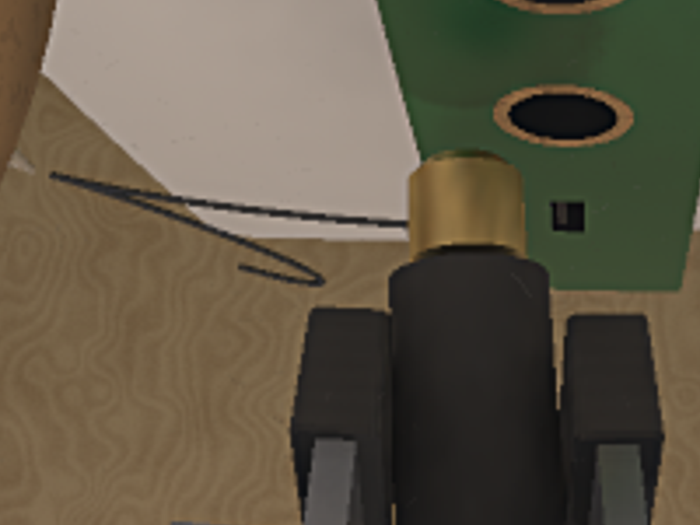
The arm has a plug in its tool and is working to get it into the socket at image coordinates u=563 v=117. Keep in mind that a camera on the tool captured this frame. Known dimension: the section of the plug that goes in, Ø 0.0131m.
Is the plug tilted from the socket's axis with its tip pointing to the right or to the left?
left
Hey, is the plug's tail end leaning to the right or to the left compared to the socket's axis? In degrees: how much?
7° right
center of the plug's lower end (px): (464, 164)
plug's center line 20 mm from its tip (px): (471, 330)
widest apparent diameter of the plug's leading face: 79 px
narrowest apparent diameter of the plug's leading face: 31 px
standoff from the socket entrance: 8.6 mm
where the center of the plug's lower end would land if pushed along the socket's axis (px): (470, 99)
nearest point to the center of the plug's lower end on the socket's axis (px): (559, 182)
